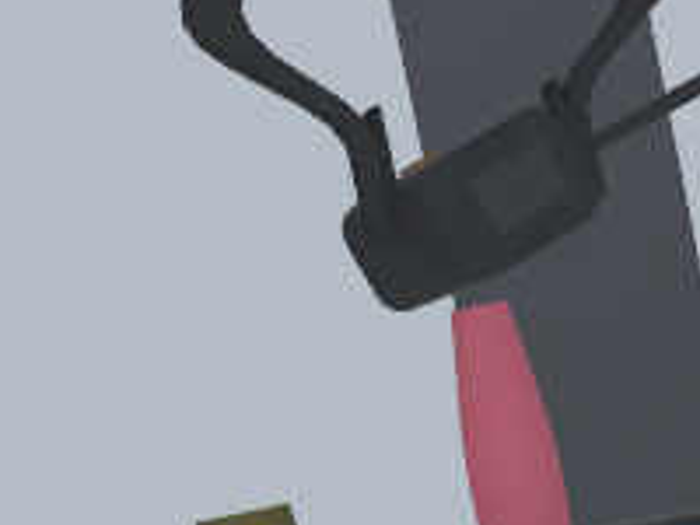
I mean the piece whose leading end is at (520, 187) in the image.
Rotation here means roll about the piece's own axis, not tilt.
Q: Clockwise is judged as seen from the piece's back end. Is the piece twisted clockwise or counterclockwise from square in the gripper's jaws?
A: clockwise
